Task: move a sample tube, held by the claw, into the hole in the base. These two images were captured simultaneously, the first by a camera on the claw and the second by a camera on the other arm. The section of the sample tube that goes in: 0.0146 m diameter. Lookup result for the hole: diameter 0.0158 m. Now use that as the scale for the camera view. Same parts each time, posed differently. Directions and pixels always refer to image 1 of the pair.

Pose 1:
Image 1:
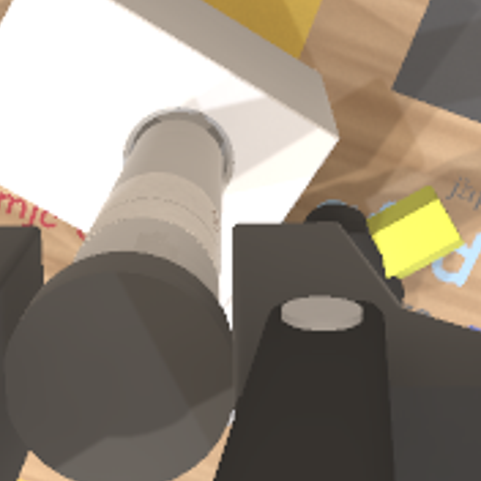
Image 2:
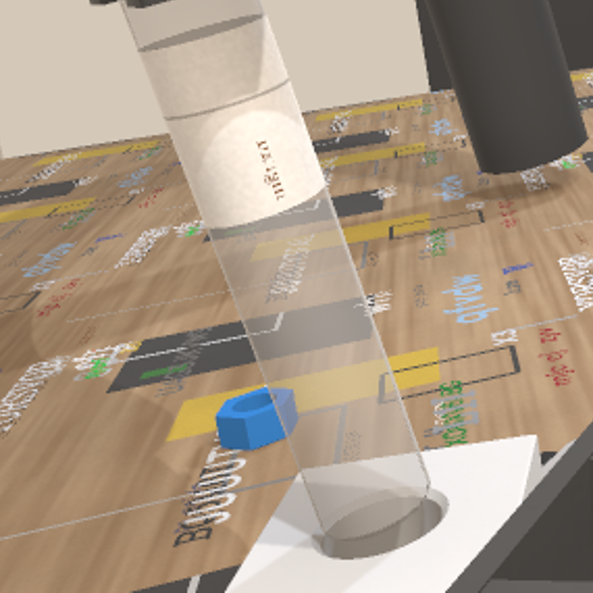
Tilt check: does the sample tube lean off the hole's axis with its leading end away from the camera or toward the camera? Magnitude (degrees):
away, 8°

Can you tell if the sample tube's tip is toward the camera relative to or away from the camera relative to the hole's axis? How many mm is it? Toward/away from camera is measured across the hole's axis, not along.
0 mm

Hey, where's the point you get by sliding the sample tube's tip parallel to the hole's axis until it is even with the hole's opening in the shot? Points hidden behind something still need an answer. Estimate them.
x=177, y=160

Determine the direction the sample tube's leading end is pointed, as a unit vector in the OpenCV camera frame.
[0.00, -0.24, 0.97]

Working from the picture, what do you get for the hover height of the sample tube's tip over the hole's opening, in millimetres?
2 mm

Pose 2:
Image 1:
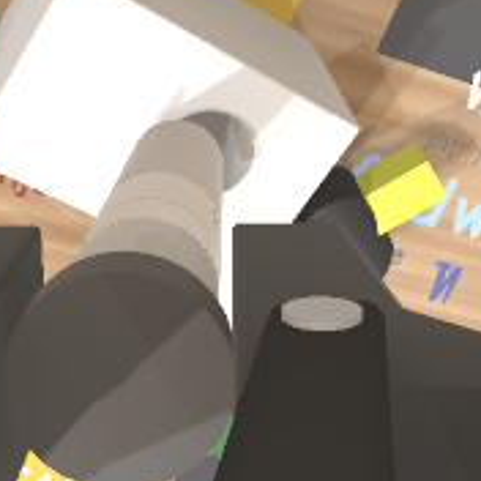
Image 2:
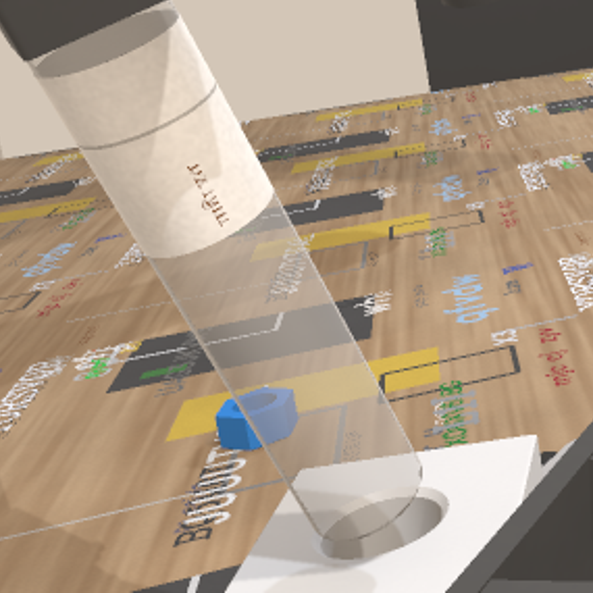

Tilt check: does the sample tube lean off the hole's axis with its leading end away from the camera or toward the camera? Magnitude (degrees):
away, 19°

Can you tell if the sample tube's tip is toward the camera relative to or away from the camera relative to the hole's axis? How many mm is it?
toward, 3 mm

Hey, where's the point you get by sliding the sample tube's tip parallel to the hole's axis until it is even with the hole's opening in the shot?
x=173, y=146

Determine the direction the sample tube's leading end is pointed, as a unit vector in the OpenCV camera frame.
[0.00, -0.24, 0.97]

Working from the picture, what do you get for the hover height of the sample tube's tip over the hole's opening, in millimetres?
6 mm

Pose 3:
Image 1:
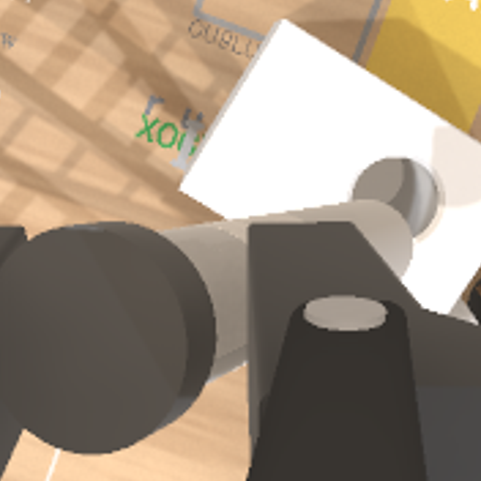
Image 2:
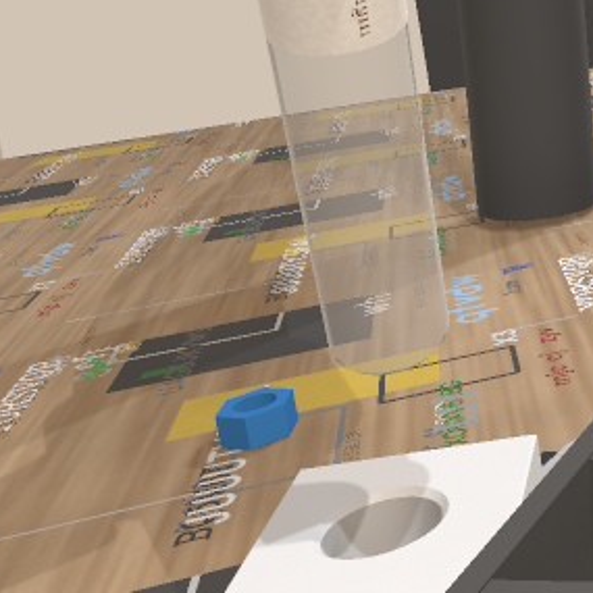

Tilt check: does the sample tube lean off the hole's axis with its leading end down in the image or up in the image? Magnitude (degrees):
down, 6°

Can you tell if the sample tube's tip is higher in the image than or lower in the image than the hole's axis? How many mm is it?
lower, 3 mm

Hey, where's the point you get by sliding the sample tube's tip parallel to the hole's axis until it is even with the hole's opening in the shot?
x=348, y=217

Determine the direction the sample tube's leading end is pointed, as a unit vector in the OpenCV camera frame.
[0.36, -0.06, 0.93]

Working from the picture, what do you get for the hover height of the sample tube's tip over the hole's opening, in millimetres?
27 mm

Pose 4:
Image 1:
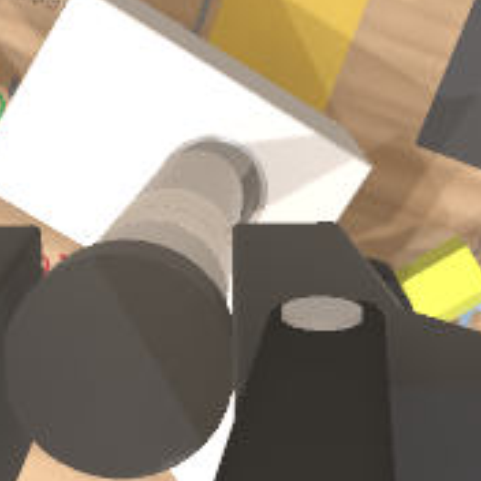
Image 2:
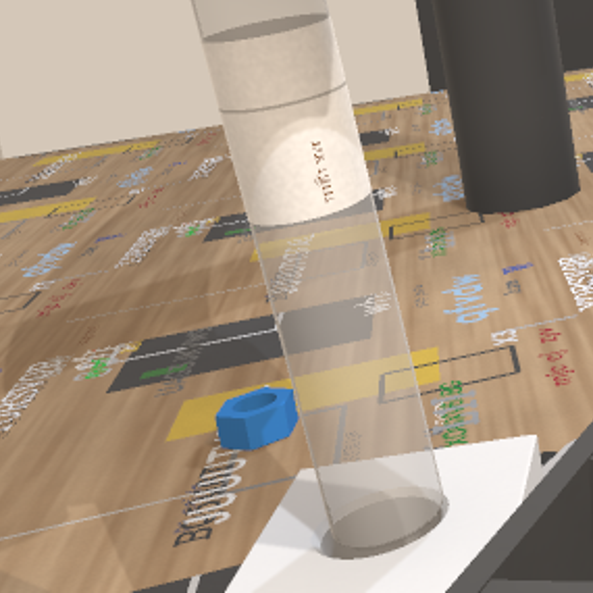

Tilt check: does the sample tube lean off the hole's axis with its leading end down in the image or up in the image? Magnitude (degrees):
down, 4°

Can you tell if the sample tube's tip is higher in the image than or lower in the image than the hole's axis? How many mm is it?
lower, 1 mm

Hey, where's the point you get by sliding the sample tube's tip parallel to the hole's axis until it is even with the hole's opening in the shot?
x=197, y=193

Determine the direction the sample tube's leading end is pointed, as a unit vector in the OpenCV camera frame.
[0.04, -0.17, 0.98]

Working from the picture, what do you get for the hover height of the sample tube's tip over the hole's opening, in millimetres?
1 mm
